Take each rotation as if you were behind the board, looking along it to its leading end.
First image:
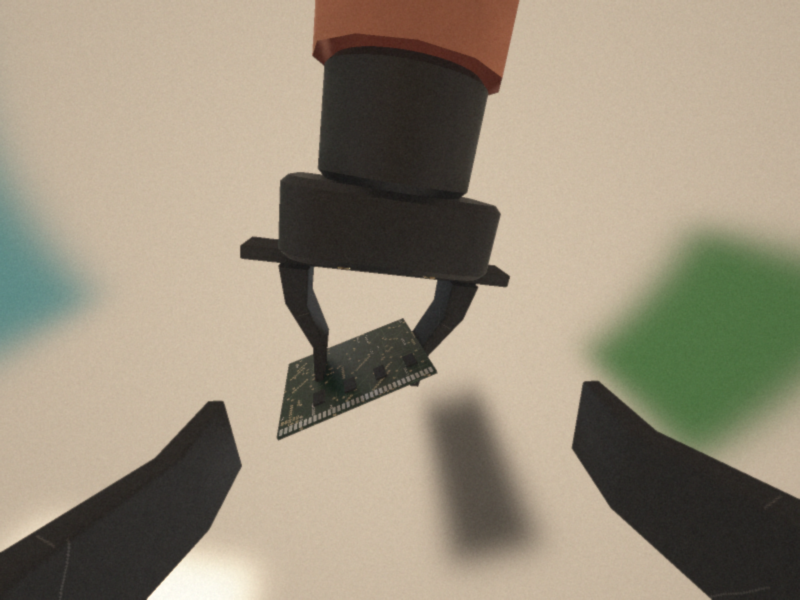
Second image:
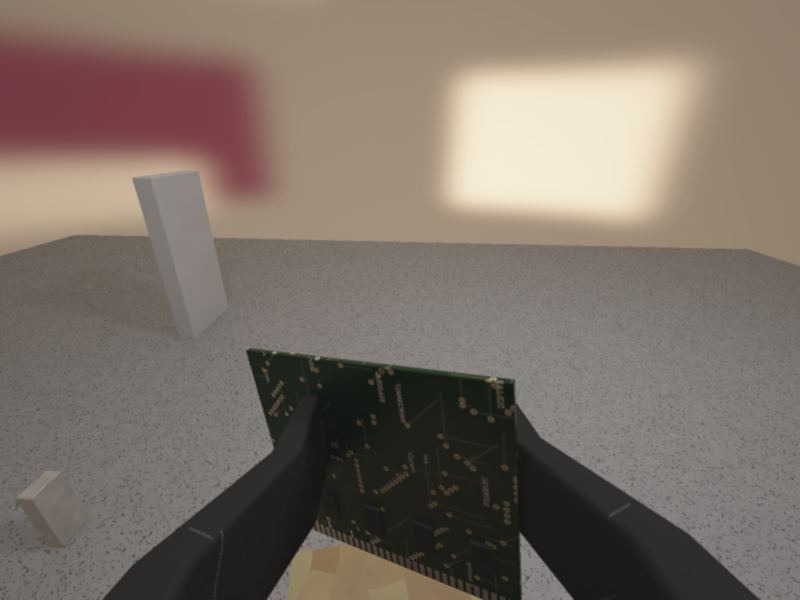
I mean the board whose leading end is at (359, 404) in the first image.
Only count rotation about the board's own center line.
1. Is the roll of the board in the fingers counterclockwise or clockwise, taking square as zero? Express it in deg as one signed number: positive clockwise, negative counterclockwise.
27

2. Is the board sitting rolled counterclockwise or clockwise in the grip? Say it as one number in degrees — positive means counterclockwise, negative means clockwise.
-27
